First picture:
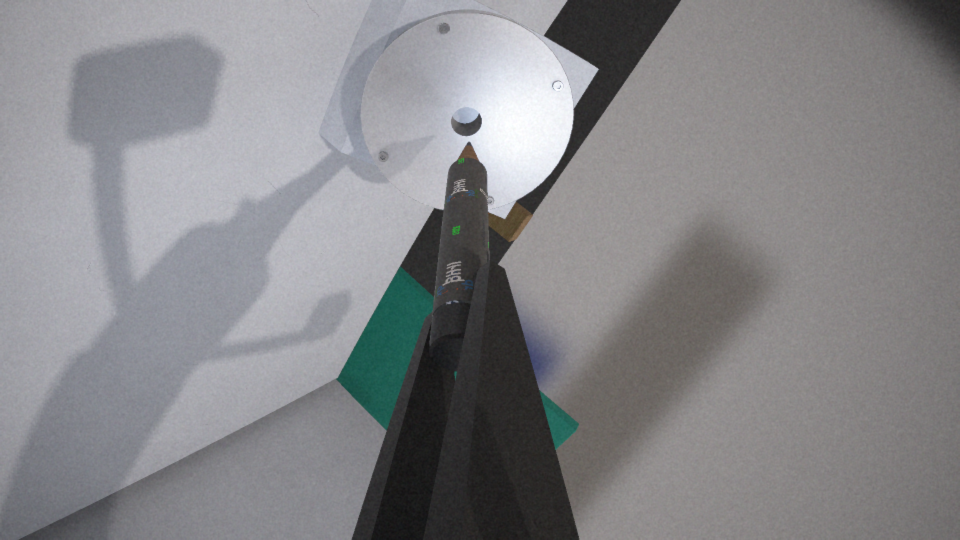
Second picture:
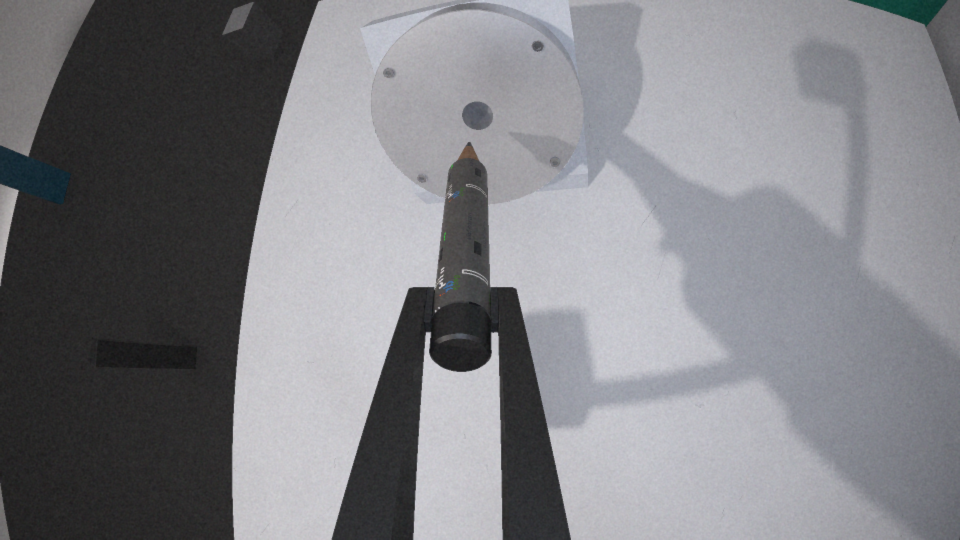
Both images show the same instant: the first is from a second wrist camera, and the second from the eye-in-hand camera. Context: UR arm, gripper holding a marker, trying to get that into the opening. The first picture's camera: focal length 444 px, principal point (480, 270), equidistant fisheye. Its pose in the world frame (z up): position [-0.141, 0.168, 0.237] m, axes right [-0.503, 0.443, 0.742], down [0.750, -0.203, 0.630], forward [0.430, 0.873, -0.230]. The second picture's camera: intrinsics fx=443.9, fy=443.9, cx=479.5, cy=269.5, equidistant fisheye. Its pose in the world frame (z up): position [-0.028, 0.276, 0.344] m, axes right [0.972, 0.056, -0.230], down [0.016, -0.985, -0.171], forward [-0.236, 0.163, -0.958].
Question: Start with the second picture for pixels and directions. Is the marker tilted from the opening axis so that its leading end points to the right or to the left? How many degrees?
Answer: left, 6.1°

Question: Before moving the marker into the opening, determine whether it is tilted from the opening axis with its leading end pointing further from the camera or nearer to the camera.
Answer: further
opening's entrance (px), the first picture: (466, 121)
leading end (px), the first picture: (469, 143)
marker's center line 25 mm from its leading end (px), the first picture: (468, 165)
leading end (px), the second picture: (469, 143)
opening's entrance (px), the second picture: (477, 115)
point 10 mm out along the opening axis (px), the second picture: (475, 122)
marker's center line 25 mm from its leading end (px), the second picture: (468, 165)
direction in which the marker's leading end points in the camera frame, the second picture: [0.00, -0.67, 0.74]
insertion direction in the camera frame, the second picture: [0.11, -0.67, 0.73]
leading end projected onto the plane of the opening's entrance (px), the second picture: (477, 116)
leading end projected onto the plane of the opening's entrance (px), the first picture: (466, 121)

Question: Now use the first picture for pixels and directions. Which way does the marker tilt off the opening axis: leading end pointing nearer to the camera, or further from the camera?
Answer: nearer

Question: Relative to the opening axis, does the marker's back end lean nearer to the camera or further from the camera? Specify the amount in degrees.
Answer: further, 4.9°
